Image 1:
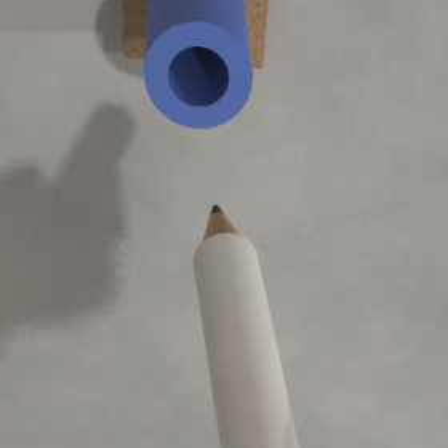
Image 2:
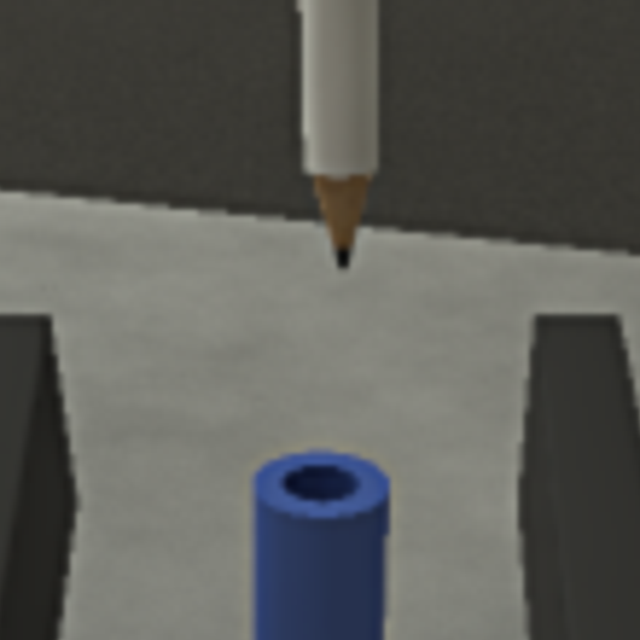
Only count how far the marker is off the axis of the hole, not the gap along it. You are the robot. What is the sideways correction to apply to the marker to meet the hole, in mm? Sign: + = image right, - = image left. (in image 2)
-2.9 mm

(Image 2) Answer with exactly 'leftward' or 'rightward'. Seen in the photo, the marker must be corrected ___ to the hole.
leftward

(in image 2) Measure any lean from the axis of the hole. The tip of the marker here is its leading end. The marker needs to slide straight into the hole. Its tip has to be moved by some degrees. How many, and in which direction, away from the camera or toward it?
5.9 degrees, away from the camera.

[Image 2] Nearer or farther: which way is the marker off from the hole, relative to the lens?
Farther

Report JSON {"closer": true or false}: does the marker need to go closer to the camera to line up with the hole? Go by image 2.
{"closer": true}

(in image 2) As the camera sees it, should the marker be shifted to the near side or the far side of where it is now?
the near side

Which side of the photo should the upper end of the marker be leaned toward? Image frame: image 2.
The right.

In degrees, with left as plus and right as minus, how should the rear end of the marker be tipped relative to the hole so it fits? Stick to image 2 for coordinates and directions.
-2.2°

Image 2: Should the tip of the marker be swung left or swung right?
It should be swung left.
